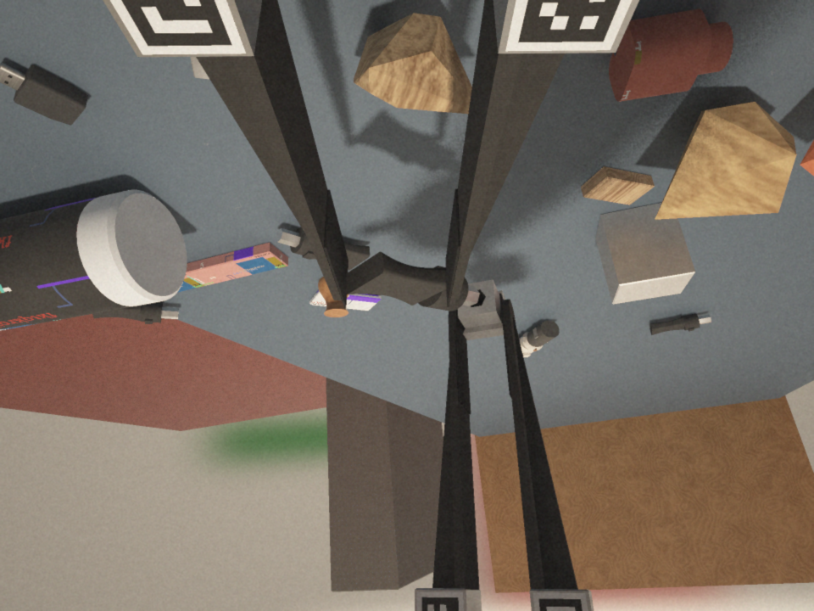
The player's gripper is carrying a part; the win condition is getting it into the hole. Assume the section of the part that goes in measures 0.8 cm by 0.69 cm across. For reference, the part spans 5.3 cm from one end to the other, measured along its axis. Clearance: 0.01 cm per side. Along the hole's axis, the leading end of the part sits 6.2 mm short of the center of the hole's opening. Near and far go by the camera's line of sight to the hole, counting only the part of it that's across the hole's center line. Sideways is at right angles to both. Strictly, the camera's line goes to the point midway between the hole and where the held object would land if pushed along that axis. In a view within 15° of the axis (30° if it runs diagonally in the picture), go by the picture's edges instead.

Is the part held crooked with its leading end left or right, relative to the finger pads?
right

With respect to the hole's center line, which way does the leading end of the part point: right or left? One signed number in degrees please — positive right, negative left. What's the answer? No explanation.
+32

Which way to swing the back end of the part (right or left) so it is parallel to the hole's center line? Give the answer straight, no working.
right

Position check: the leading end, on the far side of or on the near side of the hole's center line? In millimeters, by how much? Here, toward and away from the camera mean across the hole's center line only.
near side, 2.0 mm

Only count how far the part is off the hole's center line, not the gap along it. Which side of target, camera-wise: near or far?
Near.

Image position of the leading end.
(472, 296)

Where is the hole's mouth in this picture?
(475, 298)

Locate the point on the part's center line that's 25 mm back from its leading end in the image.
(425, 286)

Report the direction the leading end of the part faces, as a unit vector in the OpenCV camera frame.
[0.77, 0.13, 0.63]

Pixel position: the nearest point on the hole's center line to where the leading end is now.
(472, 291)

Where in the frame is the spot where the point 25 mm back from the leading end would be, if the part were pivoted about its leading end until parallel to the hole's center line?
(456, 266)

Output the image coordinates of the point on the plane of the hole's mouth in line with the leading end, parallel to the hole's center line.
(475, 302)

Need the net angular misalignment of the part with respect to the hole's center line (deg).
33°
